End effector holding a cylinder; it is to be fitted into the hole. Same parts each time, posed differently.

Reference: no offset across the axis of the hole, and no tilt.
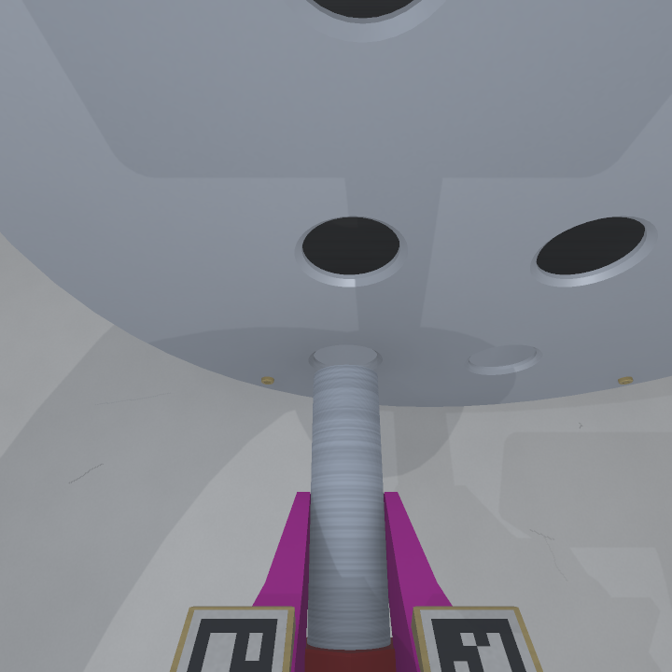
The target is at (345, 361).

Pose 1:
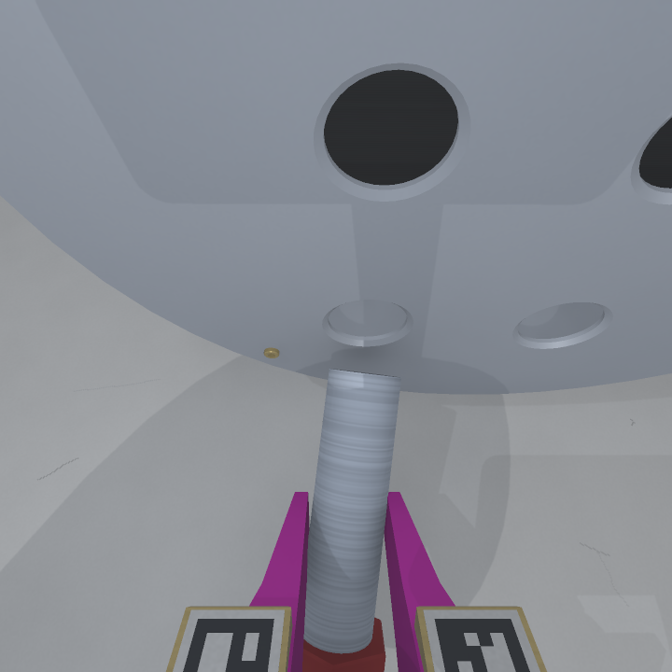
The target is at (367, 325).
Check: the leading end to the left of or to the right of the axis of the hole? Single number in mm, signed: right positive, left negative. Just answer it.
-0.9

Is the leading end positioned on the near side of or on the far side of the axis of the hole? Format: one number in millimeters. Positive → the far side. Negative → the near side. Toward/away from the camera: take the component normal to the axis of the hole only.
11.8
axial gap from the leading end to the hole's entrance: 6.9 mm

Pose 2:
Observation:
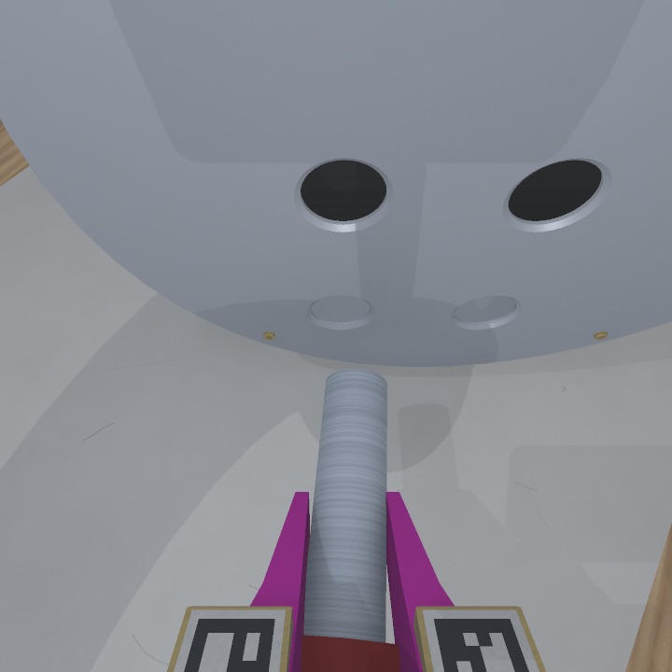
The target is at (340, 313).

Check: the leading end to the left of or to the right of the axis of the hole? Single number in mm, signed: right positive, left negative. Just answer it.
4.4

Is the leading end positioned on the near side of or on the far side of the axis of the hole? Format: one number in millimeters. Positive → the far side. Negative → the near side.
2.7
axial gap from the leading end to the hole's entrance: 22.9 mm

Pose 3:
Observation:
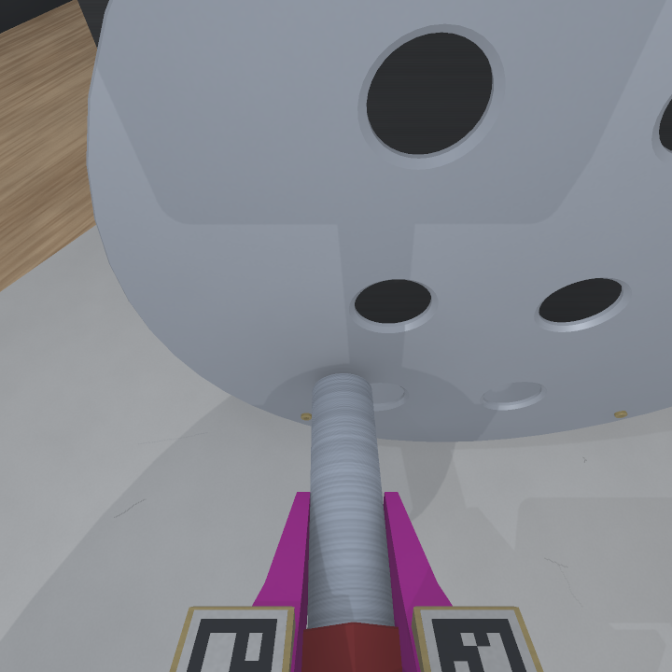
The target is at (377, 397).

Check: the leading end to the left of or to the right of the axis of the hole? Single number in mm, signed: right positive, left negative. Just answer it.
-11.0

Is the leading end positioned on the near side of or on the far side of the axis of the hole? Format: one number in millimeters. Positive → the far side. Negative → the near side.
-13.7
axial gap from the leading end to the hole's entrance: 4.3 mm

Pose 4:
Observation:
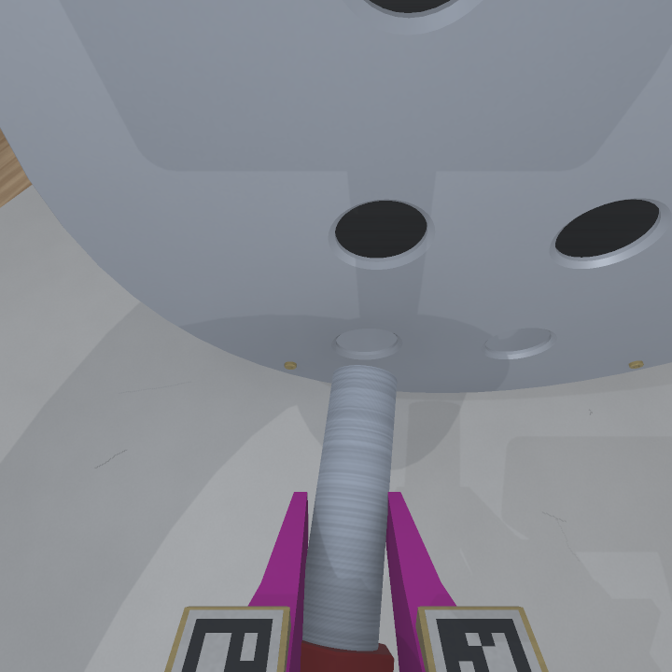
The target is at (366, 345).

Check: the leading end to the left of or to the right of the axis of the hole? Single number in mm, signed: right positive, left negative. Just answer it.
-0.9

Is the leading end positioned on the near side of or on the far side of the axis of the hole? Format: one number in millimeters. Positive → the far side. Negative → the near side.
-2.7
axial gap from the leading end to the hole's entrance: 11.8 mm

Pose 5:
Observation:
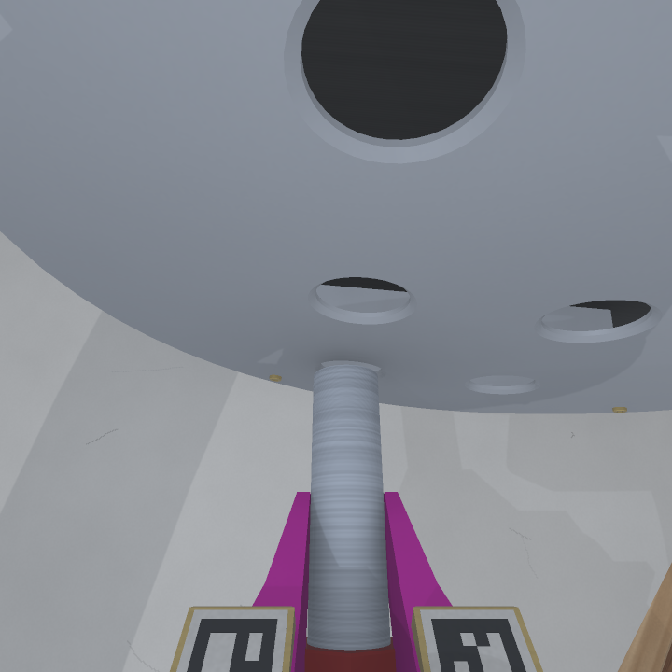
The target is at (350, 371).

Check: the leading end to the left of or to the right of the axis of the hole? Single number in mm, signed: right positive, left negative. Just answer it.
-1.3

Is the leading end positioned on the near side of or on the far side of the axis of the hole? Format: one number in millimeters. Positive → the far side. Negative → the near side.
-7.0
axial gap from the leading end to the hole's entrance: 3.8 mm

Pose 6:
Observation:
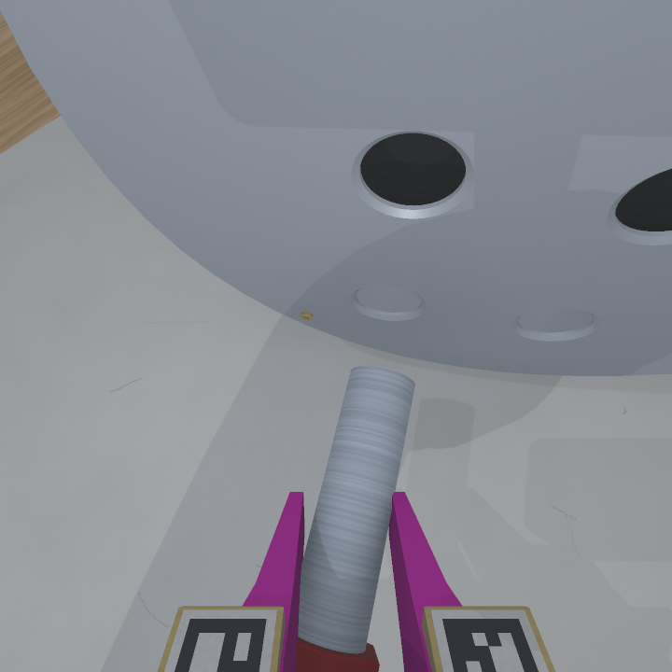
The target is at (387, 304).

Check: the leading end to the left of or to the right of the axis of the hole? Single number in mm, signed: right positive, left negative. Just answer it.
1.1

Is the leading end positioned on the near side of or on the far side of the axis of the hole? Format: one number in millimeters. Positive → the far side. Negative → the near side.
6.8
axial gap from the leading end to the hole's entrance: 19.8 mm

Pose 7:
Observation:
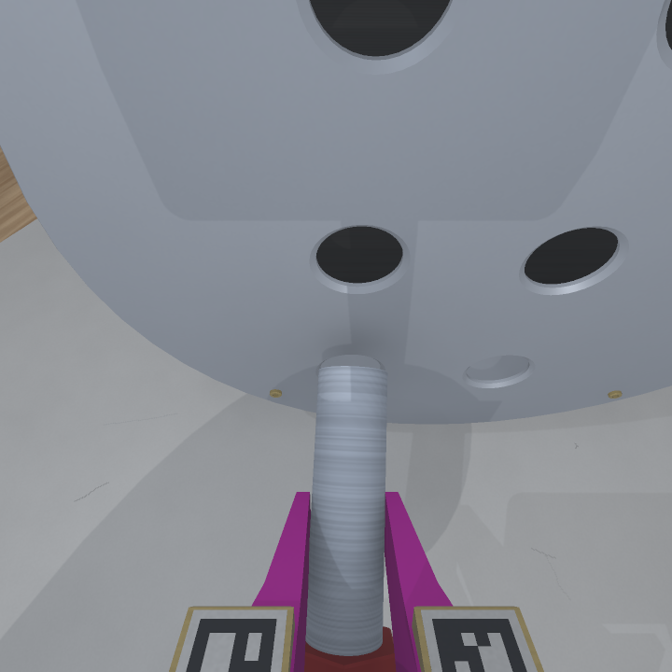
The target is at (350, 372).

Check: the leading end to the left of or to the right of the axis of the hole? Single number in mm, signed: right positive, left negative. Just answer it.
0.7

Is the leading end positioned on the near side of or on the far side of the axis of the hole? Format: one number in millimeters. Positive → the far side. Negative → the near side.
-16.4
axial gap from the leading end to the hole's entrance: 8.7 mm
